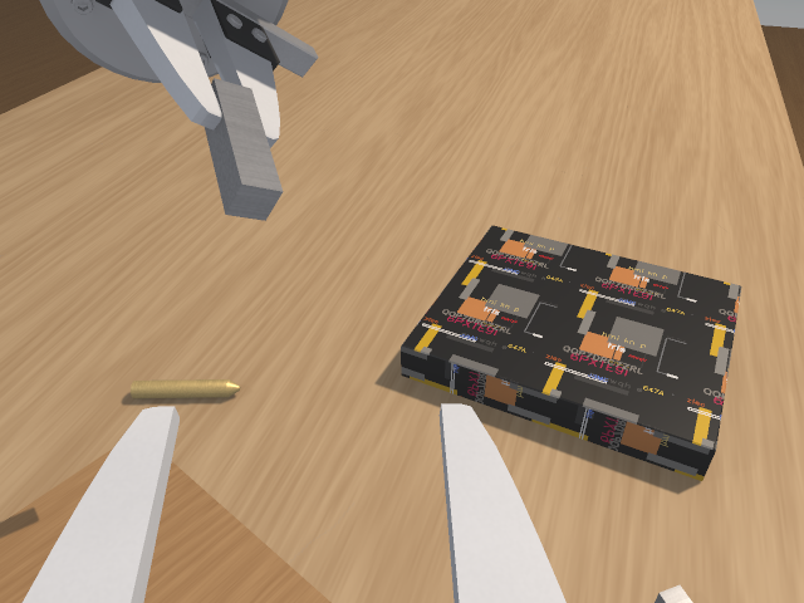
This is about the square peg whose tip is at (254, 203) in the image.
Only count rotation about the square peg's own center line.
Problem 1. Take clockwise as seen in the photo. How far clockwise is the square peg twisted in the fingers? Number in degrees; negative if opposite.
-13
